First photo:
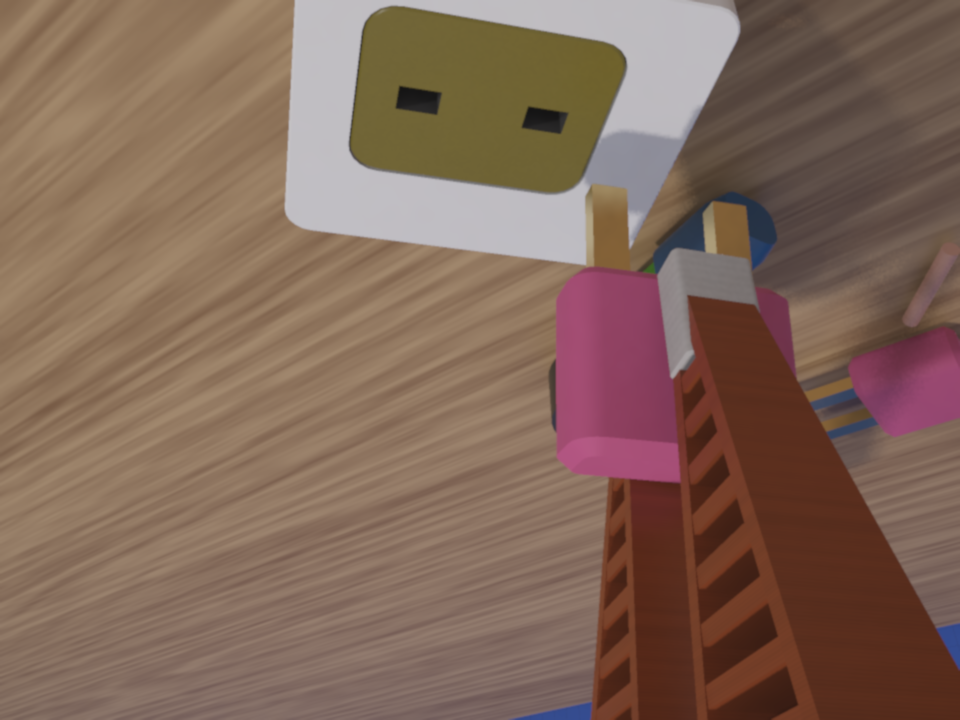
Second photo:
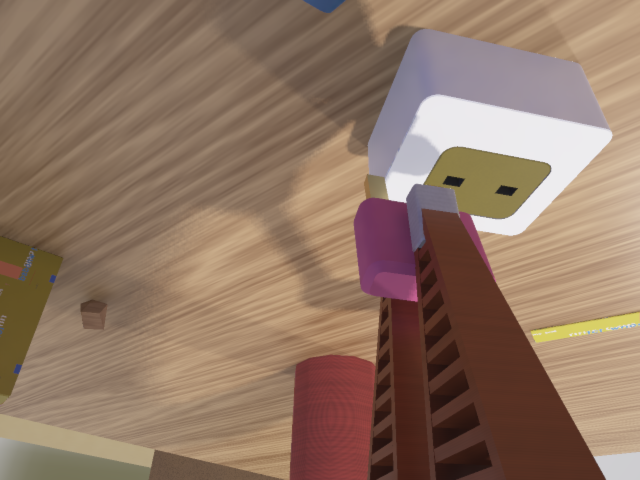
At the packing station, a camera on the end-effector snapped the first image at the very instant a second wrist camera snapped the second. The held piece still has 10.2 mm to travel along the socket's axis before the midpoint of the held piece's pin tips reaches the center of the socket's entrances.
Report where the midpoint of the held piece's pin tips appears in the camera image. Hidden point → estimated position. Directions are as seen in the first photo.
(665, 198)

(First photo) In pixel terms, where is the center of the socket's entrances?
(482, 110)

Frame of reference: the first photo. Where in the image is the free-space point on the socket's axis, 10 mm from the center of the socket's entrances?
(483, 151)

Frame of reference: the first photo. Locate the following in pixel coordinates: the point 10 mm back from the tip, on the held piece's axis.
(668, 248)

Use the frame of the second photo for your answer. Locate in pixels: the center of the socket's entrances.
(480, 186)

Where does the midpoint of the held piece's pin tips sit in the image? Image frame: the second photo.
(403, 184)

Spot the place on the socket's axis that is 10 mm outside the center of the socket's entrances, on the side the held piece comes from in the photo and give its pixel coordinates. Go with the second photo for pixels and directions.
(484, 206)

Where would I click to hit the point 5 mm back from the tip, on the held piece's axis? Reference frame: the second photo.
(405, 193)

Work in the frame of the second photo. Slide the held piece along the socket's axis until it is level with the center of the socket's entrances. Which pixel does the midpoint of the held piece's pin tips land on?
(401, 163)

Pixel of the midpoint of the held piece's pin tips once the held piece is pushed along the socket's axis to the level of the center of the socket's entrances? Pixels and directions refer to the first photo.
(658, 157)

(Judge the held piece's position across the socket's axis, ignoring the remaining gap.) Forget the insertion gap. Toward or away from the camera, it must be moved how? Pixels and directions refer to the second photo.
Away from the camera

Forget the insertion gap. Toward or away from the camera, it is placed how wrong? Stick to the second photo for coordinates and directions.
Too much toward the camera

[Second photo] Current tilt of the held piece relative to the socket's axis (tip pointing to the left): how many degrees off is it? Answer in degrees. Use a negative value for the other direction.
6

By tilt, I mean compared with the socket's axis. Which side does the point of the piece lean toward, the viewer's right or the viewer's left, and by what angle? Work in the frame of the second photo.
The viewer's left, 6°

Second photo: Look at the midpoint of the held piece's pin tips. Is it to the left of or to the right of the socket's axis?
Left

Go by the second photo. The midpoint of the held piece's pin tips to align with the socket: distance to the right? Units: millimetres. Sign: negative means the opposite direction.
26.8

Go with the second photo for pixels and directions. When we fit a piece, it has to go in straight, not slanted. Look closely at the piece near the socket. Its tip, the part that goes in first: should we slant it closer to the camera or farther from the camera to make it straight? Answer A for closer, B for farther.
A

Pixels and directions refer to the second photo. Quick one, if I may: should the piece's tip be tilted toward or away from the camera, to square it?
Toward
